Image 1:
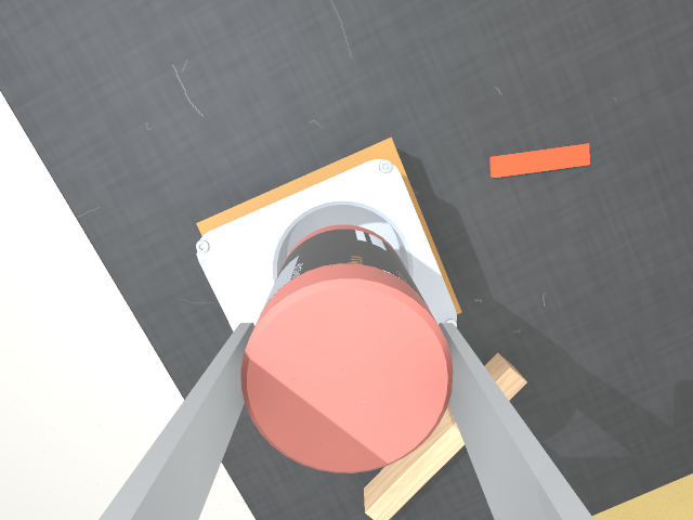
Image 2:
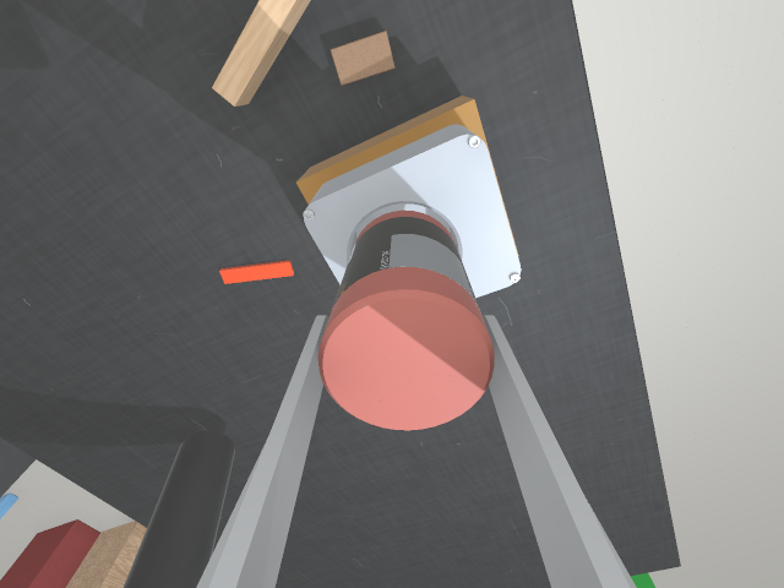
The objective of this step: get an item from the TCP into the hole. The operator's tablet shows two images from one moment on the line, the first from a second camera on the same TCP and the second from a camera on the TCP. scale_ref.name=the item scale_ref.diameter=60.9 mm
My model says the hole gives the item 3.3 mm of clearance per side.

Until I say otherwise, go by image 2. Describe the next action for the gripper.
Swing the item's tail end 3° further from the camera, pivoting on its leading end. Move the item 0.45 cm further from the camera. Then push it straight in.

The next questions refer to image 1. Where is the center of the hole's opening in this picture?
(342, 271)

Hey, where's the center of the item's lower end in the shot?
(343, 286)

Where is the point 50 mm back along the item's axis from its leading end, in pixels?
(344, 323)

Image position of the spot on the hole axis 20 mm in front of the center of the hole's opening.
(342, 280)

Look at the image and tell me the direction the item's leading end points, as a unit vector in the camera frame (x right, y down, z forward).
[-0.02, -0.23, 0.97]

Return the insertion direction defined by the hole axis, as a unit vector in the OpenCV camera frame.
[0.00, -0.17, 0.98]

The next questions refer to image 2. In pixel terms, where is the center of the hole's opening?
(404, 258)

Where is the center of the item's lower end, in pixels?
(404, 261)

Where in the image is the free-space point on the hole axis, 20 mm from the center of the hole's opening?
(405, 273)

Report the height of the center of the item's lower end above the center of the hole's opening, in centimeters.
1.37 cm

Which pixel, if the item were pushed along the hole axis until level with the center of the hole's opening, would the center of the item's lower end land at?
(404, 251)

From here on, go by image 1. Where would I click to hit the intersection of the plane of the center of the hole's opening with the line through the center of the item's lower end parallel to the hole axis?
(343, 280)
